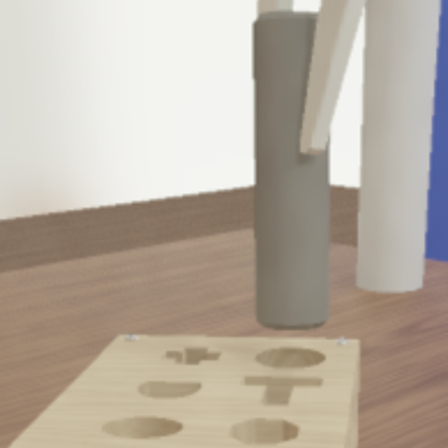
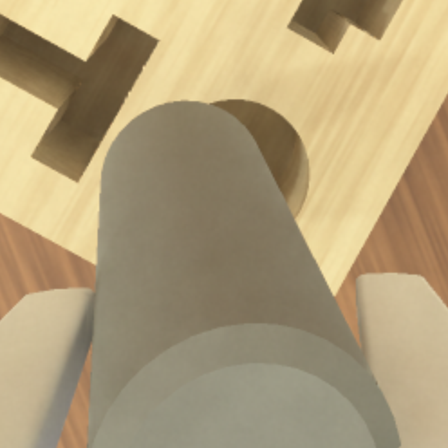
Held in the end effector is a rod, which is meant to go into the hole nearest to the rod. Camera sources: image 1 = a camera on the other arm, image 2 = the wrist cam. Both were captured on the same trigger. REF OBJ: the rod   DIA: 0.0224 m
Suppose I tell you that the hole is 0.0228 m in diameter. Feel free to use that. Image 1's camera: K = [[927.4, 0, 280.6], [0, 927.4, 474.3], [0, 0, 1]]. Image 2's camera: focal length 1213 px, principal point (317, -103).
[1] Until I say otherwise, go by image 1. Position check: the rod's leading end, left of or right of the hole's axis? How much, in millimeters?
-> right, 1 mm

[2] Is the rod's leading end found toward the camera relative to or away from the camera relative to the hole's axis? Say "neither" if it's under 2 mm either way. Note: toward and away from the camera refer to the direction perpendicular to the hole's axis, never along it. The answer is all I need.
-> toward

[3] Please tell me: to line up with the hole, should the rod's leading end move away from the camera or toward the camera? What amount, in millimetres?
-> away, 8 mm

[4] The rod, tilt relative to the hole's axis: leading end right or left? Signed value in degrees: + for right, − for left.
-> 0

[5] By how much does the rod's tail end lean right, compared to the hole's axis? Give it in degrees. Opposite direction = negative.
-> 0

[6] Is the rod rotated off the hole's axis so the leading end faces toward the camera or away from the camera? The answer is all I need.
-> toward

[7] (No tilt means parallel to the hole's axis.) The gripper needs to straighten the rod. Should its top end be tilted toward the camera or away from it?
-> toward
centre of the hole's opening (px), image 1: (290, 357)
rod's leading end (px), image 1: (292, 325)
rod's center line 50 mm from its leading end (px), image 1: (292, 153)
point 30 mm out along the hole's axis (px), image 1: (289, 263)
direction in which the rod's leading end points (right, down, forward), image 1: [0.01, 0.94, 0.33]
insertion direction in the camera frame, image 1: [0.01, 0.91, 0.41]
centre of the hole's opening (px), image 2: (234, 175)
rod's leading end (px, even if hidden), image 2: (182, 178)
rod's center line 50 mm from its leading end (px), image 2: (210, 307)
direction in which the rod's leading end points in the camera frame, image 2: [-0.16, -0.02, 0.99]
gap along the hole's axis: 13 mm
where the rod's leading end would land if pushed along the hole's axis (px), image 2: (185, 160)
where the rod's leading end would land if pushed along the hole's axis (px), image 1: (292, 365)

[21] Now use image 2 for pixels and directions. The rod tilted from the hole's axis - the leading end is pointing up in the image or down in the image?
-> up

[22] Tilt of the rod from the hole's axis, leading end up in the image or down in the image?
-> up
